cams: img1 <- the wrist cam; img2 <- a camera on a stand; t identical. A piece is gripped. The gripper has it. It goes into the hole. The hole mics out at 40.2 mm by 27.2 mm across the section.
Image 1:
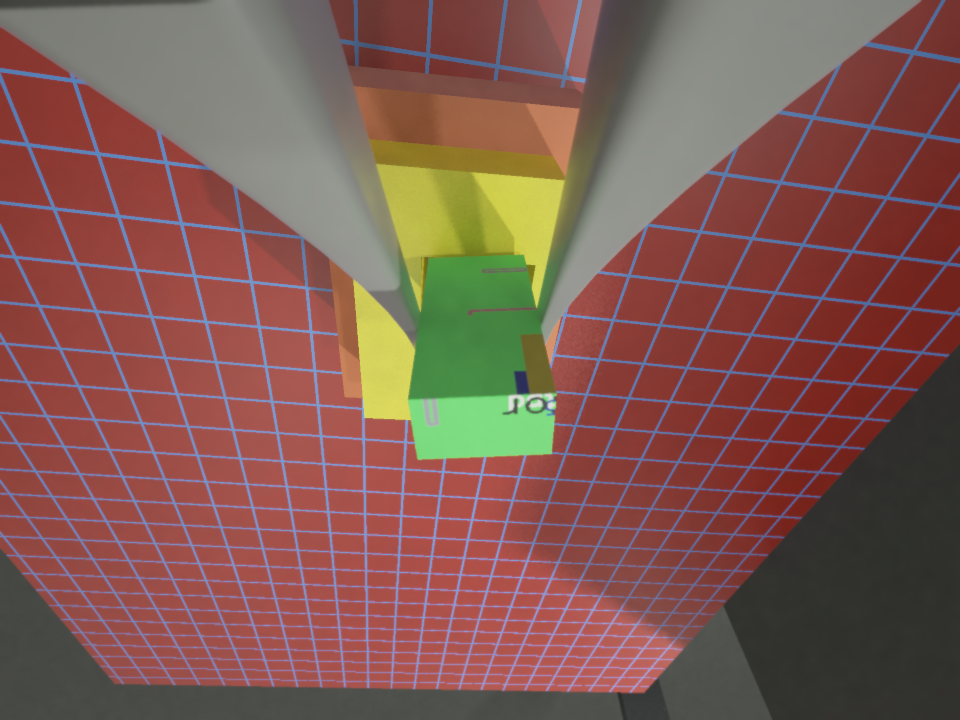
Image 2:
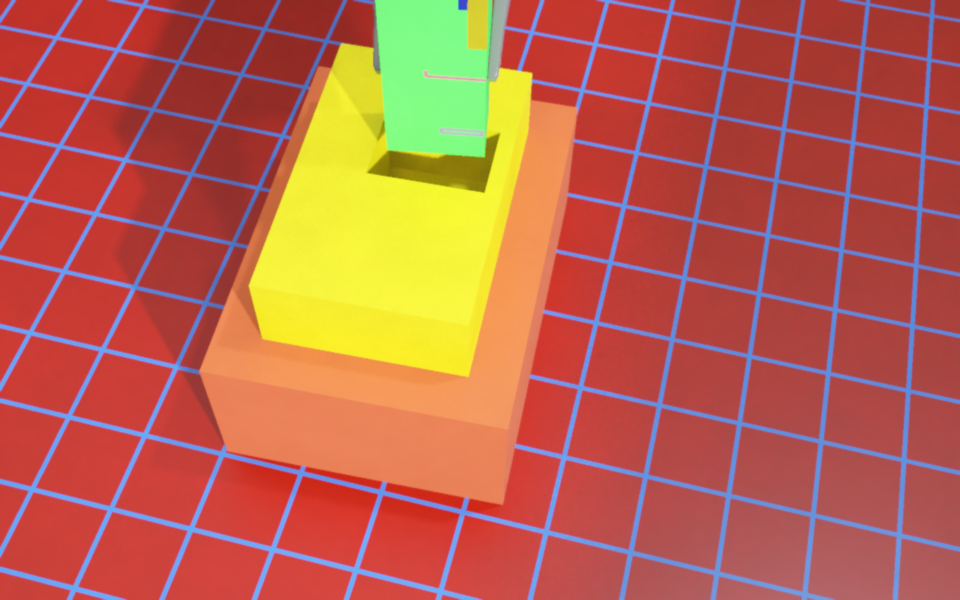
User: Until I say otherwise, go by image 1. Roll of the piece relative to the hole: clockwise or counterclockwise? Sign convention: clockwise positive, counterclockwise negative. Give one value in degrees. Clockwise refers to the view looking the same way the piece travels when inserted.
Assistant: -7
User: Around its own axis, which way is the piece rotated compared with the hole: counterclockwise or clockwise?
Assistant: Counterclockwise
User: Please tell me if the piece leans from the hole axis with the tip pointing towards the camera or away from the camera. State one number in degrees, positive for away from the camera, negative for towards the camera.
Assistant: 0
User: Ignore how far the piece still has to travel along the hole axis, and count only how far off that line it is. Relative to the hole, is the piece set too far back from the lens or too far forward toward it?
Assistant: Too far forward toward the lens, 6.9 mm.
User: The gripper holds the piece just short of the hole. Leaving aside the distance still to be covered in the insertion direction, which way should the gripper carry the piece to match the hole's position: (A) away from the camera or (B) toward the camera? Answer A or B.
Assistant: A
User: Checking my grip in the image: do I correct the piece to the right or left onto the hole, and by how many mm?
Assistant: Left, 0.8 mm
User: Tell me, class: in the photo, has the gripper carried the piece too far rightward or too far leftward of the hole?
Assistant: It has carried it too far rightward.
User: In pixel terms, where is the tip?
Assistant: x=477, y=281
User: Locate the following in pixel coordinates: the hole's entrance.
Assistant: x=475, y=295
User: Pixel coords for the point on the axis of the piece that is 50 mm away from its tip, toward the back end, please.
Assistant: x=481, y=369
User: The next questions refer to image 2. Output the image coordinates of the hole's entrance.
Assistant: x=434, y=152
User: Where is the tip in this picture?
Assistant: x=438, y=131
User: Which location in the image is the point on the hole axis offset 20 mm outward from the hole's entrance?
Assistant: x=433, y=111
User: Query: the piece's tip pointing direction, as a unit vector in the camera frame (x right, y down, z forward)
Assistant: [-0.01, 0.56, 0.83]
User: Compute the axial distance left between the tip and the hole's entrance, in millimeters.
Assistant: 2.8 mm
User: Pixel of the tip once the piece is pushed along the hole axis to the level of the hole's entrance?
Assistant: x=438, y=137
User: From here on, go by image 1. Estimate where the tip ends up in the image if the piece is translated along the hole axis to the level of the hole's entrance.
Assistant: x=477, y=278
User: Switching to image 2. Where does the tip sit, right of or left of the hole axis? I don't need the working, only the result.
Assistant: Right
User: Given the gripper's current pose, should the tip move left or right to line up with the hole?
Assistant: Left
